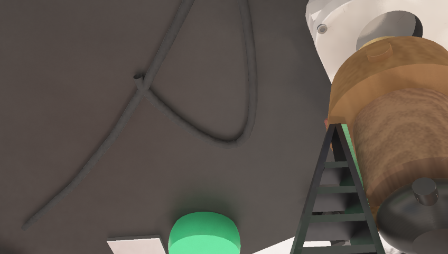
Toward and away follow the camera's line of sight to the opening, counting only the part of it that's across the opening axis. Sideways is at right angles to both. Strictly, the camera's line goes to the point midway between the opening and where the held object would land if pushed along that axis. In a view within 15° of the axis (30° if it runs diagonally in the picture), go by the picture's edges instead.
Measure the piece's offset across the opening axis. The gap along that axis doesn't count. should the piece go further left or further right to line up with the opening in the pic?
further right

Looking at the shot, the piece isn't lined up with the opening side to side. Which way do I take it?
Right

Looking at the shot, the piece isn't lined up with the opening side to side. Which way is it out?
Left

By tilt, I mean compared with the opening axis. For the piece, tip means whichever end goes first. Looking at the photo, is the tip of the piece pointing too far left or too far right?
It's pointing too far right.

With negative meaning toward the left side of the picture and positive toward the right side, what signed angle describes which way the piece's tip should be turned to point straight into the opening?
-6°
